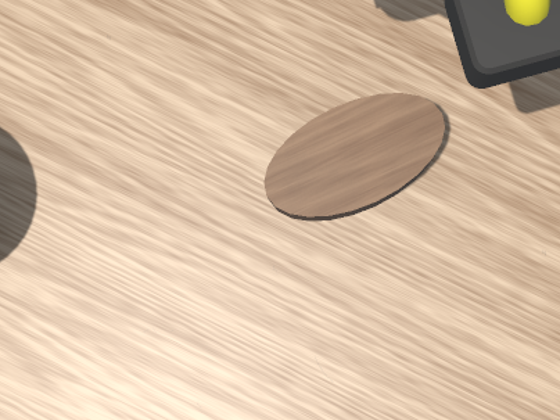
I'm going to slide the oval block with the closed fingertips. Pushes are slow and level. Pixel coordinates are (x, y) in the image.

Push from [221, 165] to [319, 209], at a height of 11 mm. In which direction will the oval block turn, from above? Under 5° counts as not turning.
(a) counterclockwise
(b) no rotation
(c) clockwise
a
